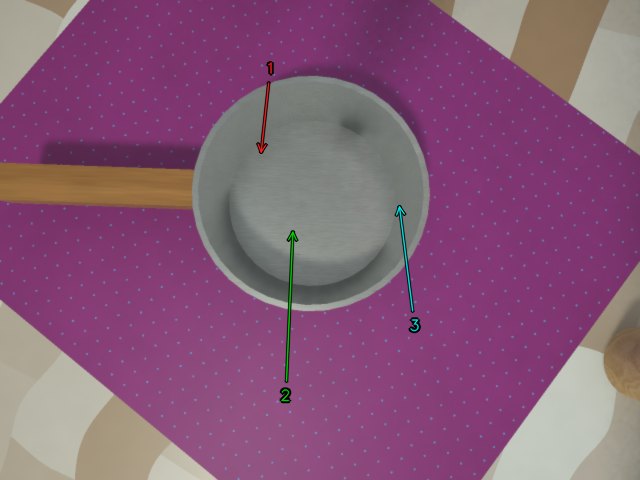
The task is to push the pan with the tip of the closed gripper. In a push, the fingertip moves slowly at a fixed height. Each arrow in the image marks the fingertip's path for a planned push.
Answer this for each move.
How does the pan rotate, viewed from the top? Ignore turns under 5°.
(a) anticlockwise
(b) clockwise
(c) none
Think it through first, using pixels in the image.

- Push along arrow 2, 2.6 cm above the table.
Center of mass: [296, 198]
Path: [286, 381] to [292, 232]
The line of the push goes through the center of mass.
That leaves almost no lever to turn it.
Answer: c
